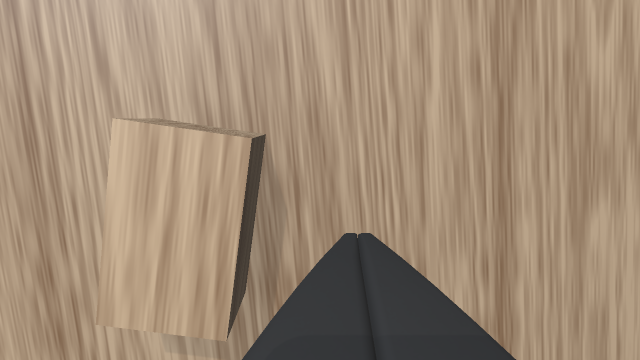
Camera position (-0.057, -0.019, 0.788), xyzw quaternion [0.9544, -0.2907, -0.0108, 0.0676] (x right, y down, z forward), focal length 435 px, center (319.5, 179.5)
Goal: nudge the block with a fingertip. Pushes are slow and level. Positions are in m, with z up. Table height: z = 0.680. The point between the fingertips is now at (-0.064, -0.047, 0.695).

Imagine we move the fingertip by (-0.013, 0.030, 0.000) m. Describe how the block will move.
It slides, and turns counterclockwise by about 25° (seen from above).
